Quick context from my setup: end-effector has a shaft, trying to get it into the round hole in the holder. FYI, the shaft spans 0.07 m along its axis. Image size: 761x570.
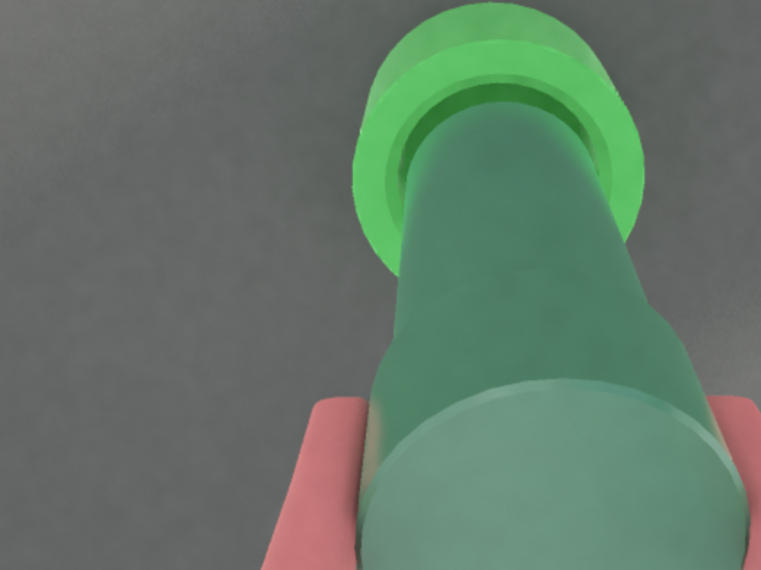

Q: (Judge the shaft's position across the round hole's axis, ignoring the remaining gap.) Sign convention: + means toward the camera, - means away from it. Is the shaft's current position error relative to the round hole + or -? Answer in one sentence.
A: The error is +.
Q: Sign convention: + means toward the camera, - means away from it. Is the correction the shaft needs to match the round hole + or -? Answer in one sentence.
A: The correction is -.
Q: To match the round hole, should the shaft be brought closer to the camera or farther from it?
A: Farther
